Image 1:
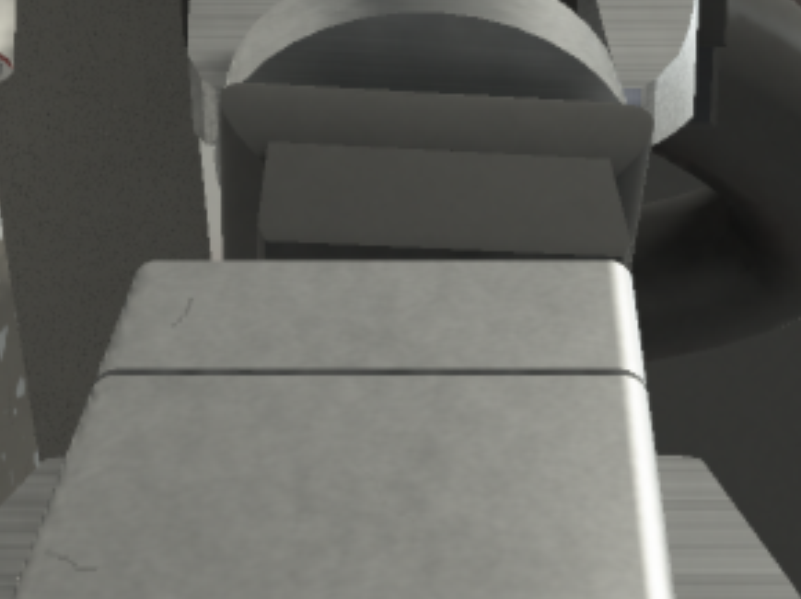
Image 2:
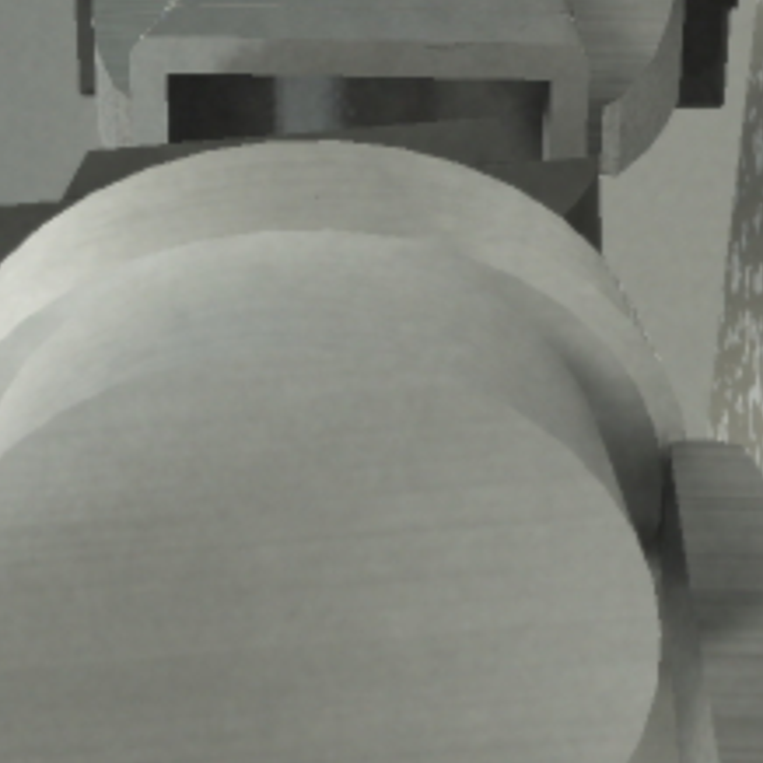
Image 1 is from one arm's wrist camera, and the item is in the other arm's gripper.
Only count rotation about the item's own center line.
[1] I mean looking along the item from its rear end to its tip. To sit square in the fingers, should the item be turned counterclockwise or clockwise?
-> clockwise
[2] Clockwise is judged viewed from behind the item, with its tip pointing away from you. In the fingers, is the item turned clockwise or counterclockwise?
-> counterclockwise
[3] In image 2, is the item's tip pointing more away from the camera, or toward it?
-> away
